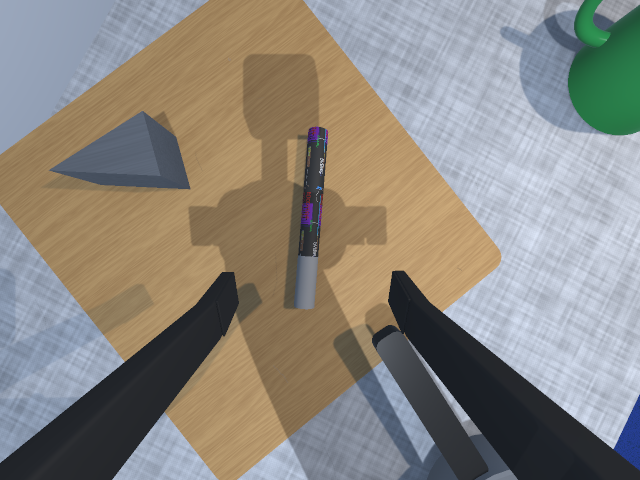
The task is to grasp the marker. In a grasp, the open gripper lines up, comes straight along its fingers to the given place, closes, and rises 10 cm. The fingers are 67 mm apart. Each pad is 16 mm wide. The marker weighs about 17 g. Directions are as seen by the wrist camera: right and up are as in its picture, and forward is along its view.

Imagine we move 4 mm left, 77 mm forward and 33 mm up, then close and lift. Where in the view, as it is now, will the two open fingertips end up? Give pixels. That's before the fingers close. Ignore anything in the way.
[265, 224] and [355, 224]

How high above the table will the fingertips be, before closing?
19 mm

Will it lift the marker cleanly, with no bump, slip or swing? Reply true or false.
false

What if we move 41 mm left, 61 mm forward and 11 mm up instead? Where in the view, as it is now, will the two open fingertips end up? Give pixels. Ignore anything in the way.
[206, 253] and [305, 253]

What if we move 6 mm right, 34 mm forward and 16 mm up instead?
[268, 248] and [384, 247]
